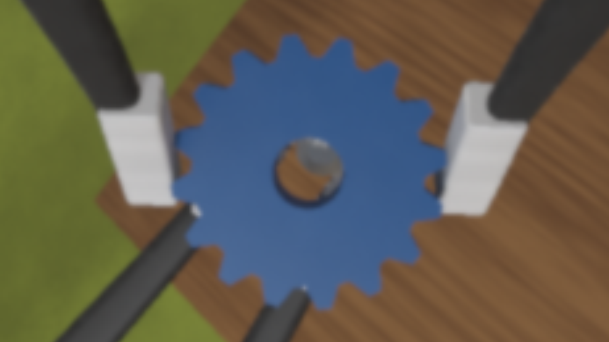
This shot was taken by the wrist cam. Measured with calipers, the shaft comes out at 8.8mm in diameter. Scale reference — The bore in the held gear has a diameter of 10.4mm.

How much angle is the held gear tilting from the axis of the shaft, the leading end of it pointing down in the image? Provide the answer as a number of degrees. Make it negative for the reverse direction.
0
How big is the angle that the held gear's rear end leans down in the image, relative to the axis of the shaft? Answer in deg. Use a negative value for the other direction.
0
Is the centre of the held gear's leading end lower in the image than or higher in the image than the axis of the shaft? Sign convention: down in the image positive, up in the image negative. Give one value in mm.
2.7
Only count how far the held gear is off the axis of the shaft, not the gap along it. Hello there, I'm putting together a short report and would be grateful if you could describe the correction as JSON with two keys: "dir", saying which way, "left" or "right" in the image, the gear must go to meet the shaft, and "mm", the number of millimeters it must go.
{"dir": "right", "mm": 2.0}
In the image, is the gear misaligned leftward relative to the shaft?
Yes
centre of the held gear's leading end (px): (310, 166)
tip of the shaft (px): (323, 149)
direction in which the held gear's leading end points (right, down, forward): [0.09, -0.23, 0.97]
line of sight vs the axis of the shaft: 4 degrees
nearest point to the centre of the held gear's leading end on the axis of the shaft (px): (323, 149)
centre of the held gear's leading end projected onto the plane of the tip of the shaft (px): (310, 166)
